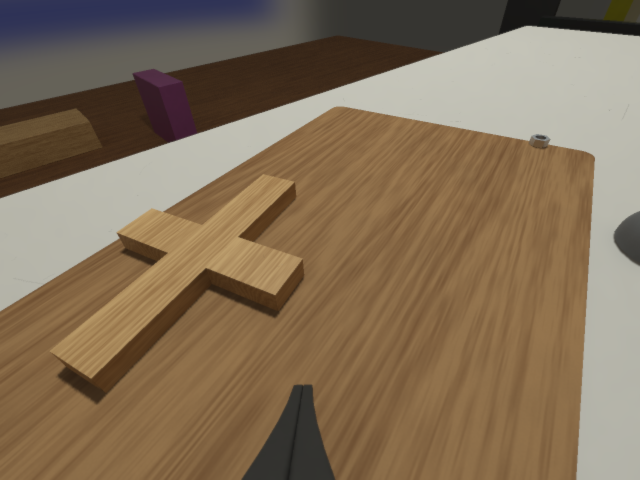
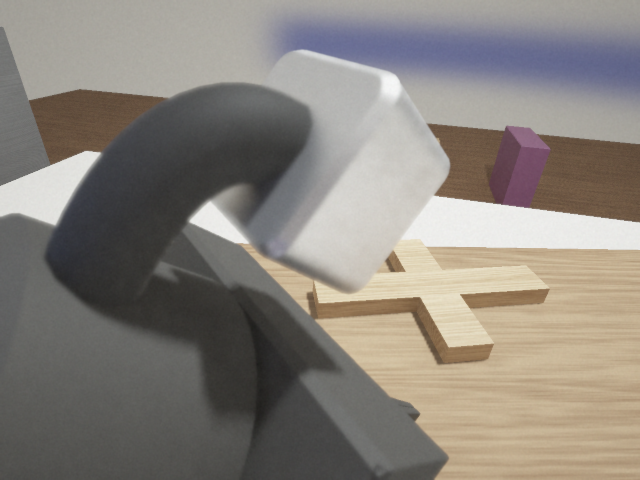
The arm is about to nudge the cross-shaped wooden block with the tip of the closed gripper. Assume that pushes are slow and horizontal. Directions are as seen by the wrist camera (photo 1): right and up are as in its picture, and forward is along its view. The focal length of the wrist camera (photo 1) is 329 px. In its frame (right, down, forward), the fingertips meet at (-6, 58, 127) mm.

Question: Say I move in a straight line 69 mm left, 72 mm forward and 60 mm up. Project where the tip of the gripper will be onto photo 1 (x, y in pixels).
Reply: (196, 237)

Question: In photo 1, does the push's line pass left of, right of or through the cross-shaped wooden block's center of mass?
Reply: Through it

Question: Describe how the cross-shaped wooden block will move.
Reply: It slides along with almost no turn.
